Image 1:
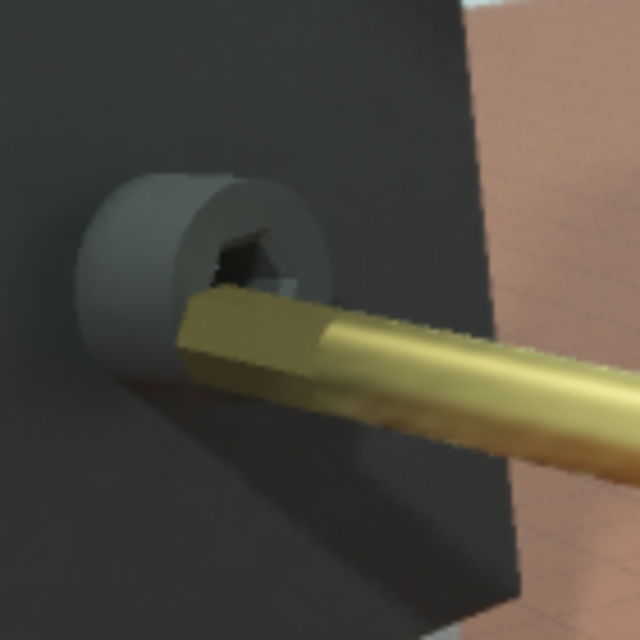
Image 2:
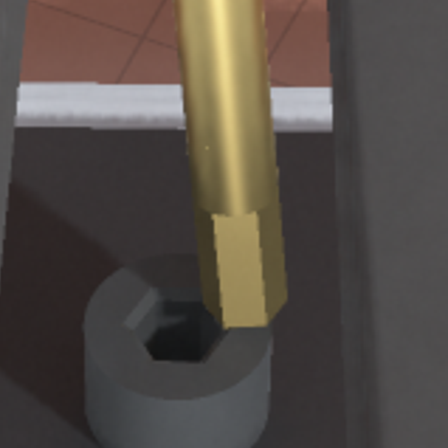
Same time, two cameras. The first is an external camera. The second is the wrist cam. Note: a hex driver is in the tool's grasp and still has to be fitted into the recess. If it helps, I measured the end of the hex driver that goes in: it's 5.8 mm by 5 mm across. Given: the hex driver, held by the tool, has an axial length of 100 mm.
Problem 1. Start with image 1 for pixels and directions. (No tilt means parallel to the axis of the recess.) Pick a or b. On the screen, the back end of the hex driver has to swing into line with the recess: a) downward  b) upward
b
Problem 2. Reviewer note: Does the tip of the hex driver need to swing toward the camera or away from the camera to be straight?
The tip needs to swing 7° away from the camera.
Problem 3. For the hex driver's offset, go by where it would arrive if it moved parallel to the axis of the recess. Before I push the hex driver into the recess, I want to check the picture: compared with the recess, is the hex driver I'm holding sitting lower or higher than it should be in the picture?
lower
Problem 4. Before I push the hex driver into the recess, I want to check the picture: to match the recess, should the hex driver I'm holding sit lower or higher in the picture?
higher
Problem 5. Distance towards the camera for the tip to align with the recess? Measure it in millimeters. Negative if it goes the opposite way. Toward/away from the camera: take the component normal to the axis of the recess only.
-4.1
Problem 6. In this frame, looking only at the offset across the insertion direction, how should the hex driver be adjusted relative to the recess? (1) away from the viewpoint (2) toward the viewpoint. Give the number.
1
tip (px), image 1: (204, 332)
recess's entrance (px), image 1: (252, 291)
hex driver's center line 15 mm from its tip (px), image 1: (418, 381)
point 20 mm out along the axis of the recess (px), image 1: (517, 313)
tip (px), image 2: (245, 305)
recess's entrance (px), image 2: (178, 324)
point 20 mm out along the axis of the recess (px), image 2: (179, 110)
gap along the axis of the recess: 0.6 mm
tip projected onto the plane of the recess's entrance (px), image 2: (245, 311)
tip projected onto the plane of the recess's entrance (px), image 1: (197, 331)
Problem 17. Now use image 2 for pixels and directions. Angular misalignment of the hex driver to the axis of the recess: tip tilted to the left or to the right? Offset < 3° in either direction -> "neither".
right
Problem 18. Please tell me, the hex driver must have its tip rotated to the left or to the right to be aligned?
To the left.
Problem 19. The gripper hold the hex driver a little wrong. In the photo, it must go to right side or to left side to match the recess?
Left side
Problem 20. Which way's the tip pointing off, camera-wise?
Toward the camera.
